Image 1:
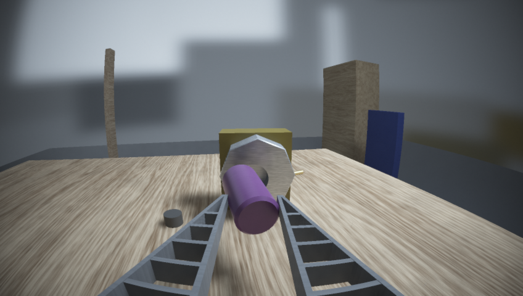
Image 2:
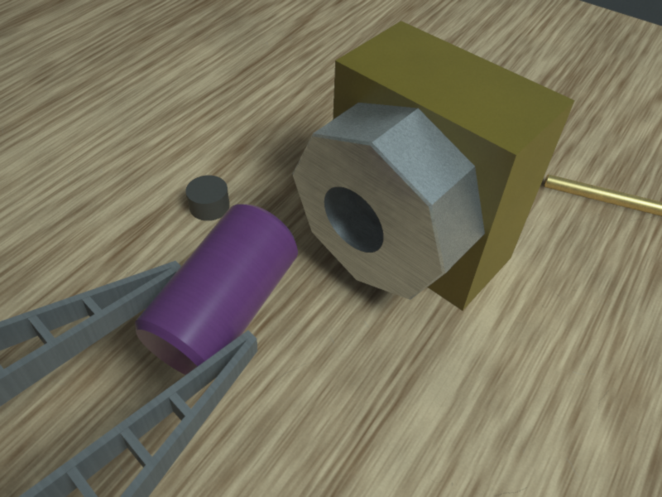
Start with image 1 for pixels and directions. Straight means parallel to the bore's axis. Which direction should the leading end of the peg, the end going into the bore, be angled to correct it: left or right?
right

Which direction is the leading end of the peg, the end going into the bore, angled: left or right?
left

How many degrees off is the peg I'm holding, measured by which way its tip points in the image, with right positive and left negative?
-12°

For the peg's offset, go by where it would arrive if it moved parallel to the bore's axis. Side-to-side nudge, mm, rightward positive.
12 mm

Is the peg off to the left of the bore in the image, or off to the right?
It's off to the left.

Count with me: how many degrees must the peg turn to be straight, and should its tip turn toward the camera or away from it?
7 degrees, away from the camera.

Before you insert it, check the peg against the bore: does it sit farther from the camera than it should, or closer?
Closer
